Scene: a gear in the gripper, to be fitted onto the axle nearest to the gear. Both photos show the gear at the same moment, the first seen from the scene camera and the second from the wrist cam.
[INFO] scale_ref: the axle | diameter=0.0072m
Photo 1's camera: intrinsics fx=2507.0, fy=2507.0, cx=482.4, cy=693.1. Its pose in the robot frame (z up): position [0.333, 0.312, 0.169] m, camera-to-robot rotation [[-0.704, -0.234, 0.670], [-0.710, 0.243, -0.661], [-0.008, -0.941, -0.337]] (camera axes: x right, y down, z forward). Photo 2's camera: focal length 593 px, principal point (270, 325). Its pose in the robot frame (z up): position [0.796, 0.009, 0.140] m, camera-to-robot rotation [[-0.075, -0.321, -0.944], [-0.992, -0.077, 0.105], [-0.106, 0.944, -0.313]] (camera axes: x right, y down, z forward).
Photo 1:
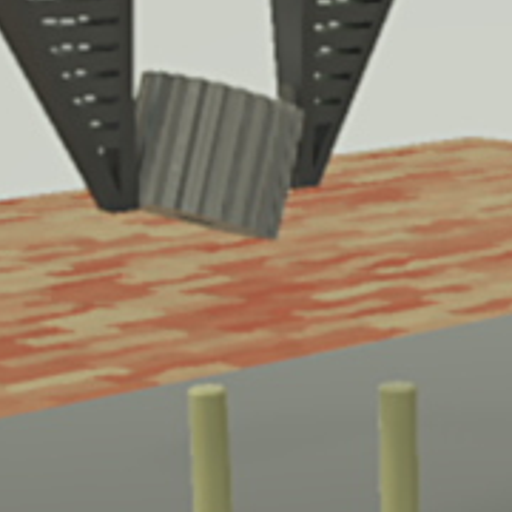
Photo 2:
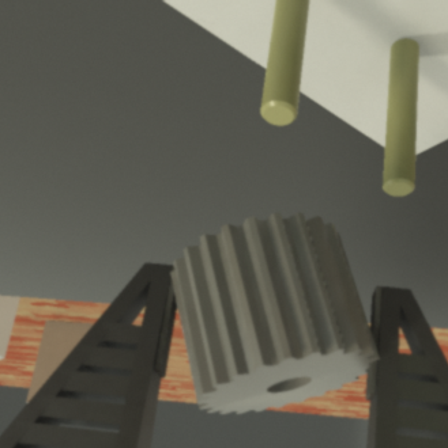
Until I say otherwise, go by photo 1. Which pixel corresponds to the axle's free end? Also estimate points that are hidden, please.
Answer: (207, 388)
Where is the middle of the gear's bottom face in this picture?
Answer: (195, 220)
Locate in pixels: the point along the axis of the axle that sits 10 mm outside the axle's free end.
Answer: (204, 335)
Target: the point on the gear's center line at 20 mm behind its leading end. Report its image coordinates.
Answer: (219, 112)
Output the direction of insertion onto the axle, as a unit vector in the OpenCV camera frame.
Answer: [0.01, 0.94, 0.34]
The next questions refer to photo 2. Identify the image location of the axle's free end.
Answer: (278, 115)
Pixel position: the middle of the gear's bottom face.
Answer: (256, 260)
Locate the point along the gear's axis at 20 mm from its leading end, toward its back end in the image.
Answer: (284, 365)
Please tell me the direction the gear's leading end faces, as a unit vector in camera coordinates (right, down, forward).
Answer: [-0.24, -0.91, 0.34]
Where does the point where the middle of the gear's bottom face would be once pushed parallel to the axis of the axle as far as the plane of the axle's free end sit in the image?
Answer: (275, 114)
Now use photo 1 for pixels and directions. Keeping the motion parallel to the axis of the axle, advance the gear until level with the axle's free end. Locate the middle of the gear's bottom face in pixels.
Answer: (203, 388)
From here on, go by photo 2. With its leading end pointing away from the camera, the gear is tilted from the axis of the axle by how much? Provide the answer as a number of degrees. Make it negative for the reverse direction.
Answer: +4
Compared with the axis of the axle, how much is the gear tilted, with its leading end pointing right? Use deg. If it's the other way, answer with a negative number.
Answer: -20
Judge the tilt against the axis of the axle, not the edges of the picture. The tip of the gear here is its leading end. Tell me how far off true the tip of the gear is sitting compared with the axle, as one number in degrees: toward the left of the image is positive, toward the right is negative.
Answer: 20°
